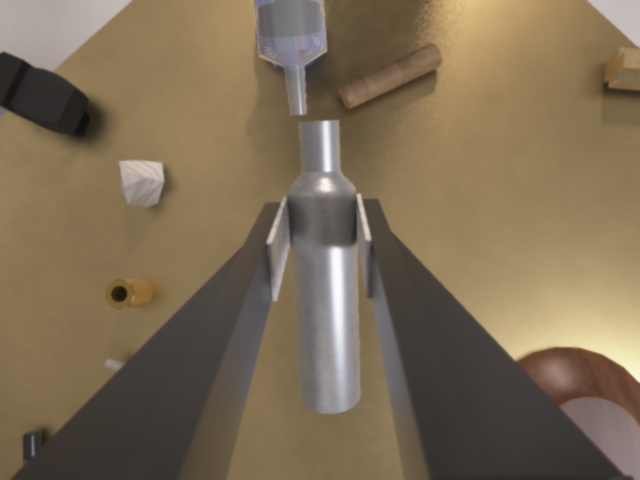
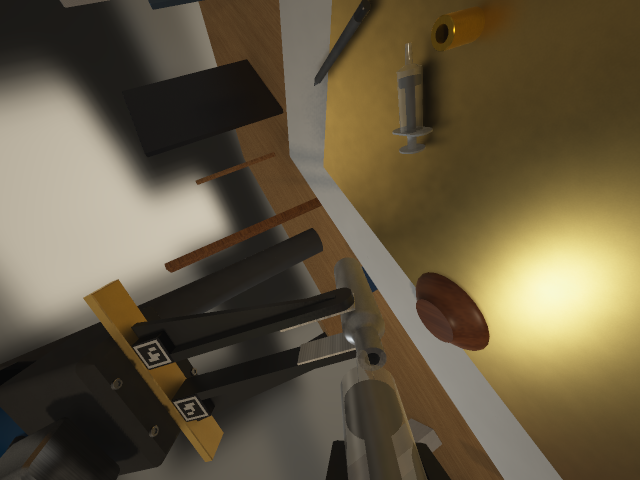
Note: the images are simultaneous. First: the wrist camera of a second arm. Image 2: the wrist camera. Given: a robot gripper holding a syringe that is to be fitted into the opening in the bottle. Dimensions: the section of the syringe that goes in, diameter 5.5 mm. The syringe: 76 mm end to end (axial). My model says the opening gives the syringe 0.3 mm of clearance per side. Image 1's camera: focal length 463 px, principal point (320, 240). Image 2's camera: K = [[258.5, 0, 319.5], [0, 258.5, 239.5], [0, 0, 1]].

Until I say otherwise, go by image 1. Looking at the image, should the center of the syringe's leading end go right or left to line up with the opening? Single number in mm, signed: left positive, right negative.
-5.6
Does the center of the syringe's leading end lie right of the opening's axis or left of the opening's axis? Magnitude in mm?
Left, 5.6 mm
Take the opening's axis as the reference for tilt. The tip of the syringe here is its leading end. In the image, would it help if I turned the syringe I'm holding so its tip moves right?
No
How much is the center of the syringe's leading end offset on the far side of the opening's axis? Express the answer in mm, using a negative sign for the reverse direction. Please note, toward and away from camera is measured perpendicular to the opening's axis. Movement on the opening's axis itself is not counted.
-2.8
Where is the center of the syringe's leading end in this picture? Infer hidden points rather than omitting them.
(298, 114)
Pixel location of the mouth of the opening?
(318, 120)
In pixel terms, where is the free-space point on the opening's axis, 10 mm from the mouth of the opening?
(317, 83)
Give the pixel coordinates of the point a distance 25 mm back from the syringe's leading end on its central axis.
(289, 15)
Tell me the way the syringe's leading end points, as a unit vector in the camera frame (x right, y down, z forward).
[0.08, 0.96, 0.28]
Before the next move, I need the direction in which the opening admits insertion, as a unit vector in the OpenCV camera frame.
[0.04, 0.96, 0.27]
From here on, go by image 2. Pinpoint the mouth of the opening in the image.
(372, 359)
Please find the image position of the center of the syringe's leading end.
(361, 354)
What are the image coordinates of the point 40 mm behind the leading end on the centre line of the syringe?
(384, 469)
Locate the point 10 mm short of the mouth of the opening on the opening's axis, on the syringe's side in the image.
(378, 379)
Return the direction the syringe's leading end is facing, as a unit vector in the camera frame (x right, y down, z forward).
[0.02, -0.26, 0.97]
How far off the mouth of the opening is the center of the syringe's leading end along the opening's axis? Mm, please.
2.0 mm
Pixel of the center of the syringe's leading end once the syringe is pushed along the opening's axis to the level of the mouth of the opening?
(360, 351)
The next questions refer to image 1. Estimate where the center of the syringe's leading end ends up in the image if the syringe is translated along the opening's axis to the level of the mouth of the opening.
(299, 121)
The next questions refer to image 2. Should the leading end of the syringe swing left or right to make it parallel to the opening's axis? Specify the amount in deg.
Left, 1°
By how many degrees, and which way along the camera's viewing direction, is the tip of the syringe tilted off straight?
2° away from the camera
